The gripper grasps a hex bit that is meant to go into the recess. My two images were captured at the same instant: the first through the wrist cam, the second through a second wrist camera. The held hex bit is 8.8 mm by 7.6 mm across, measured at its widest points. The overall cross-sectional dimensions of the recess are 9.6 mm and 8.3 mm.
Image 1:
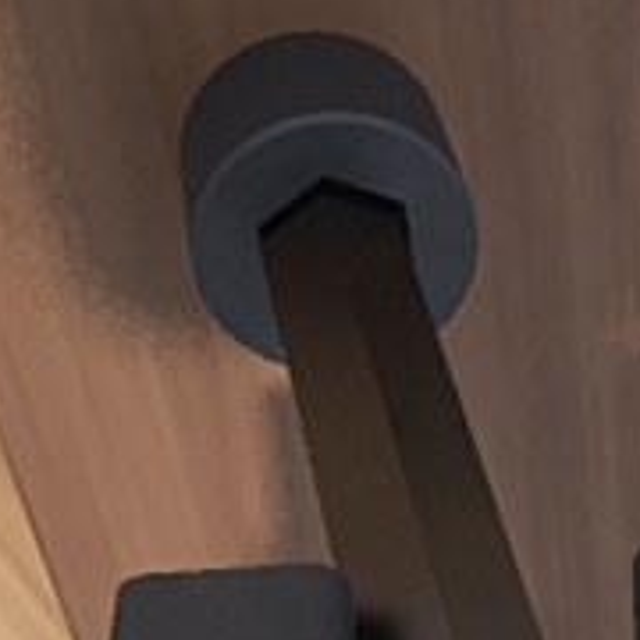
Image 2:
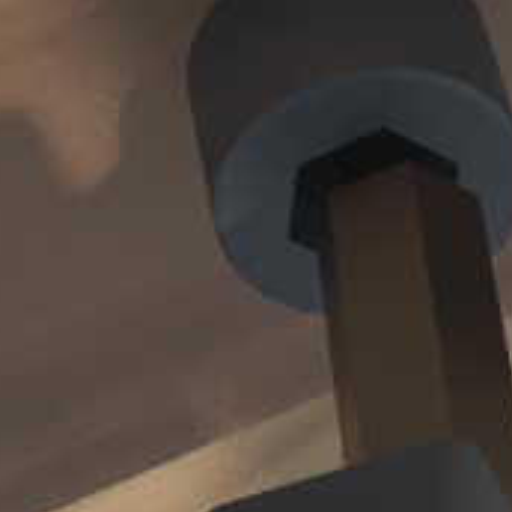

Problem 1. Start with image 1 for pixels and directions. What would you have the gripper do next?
Tilt the hex bit's rear end 5° nearer to the camera, pivoting on its tip. Shift the hex bit 1.1 mm further from the camera. Then push it straight in.

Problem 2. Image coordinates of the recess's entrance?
(338, 253)

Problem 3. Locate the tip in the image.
(333, 259)

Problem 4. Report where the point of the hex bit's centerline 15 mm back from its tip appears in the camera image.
(382, 428)

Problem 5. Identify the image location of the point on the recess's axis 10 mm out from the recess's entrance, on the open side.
(361, 346)

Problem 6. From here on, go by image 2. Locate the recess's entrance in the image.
(373, 202)

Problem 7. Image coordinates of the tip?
(396, 218)

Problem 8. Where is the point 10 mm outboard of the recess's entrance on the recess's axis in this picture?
(407, 332)

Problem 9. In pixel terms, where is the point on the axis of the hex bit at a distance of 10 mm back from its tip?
(419, 362)

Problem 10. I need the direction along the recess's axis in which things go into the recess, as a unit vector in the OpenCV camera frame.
[-0.17, -0.66, 0.73]

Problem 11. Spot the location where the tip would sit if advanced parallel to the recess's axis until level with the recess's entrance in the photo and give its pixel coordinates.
(388, 188)

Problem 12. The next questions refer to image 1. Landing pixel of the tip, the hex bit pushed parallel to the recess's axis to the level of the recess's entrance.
(327, 238)

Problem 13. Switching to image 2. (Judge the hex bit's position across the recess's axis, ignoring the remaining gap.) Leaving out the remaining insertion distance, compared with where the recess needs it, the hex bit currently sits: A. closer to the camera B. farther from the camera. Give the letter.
A

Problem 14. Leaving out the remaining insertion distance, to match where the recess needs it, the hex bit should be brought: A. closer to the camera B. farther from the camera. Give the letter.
B

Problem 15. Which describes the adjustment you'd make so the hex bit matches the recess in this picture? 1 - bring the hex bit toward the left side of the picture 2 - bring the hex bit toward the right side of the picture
1

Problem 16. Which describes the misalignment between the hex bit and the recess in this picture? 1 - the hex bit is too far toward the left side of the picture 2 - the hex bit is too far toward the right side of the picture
2
